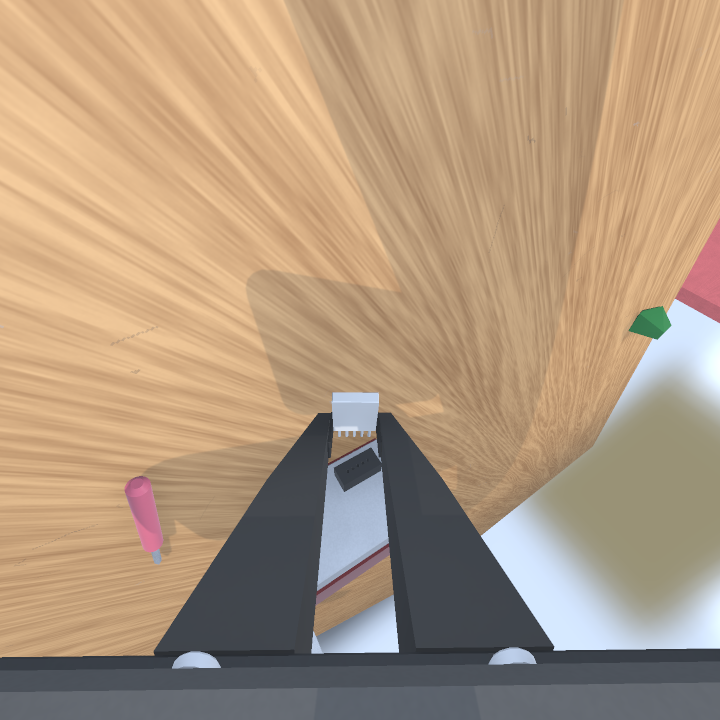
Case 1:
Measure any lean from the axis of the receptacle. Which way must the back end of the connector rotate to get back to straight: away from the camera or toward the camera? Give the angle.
Away from the camera, 2°

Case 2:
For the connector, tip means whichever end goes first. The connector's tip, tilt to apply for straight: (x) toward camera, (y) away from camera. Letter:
x

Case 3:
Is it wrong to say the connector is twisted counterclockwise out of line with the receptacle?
Yes

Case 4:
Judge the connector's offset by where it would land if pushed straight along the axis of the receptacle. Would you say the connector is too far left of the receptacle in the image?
Yes

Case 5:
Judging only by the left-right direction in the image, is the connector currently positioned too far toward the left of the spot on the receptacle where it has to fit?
Yes

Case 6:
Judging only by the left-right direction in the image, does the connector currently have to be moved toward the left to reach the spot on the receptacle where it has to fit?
No

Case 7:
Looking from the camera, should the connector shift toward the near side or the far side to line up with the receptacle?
Far side
